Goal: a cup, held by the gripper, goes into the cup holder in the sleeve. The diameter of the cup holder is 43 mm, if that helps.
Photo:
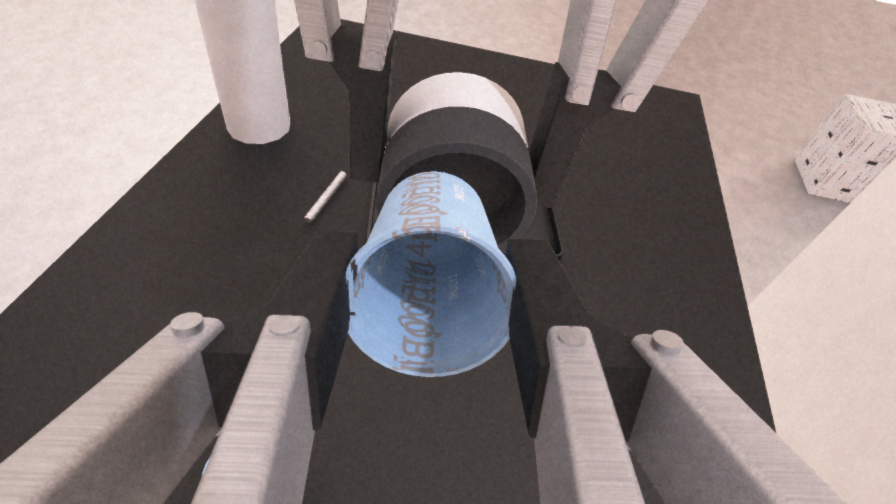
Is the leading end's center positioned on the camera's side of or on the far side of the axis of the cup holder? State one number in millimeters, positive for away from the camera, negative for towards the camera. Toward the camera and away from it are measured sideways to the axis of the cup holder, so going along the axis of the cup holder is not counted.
-4.9
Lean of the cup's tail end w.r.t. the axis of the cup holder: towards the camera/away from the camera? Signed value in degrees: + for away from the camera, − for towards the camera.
-19
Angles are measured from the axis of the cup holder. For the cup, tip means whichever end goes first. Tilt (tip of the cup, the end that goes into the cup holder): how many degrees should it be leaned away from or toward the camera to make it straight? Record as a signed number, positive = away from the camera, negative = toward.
-19°
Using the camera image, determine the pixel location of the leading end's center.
(433, 221)
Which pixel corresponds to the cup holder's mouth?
(456, 209)
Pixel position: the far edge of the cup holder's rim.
(455, 256)
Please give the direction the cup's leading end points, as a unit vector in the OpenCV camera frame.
[0.01, -0.47, 0.88]
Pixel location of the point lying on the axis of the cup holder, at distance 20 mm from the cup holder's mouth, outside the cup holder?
(457, 256)
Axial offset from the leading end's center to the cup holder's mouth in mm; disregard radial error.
10.5 mm
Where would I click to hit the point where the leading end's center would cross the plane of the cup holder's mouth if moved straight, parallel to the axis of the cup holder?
(434, 197)
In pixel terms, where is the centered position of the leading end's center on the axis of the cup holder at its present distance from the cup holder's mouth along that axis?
(456, 233)
